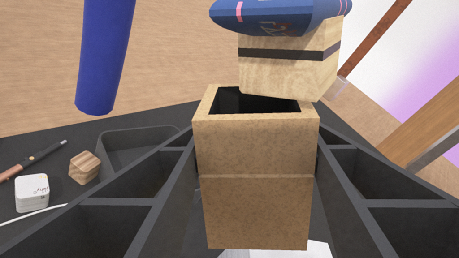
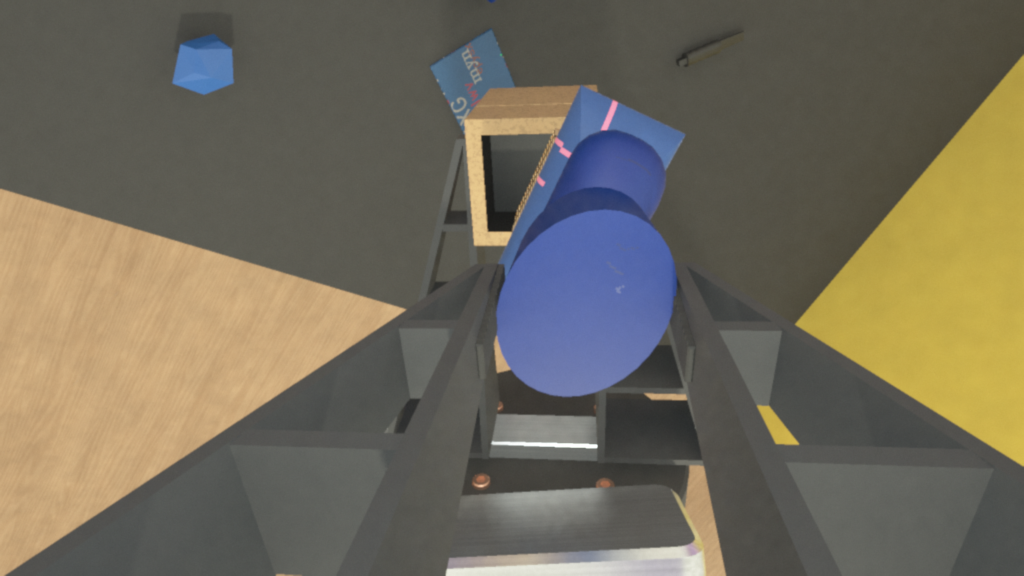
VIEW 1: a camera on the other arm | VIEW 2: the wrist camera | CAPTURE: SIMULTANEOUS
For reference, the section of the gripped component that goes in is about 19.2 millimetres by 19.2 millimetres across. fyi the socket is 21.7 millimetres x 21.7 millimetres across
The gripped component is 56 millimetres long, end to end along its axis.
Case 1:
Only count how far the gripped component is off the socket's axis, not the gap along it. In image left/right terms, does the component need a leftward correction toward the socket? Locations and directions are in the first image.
Yes
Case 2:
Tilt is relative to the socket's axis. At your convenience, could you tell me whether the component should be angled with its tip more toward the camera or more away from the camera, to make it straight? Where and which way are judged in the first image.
Away
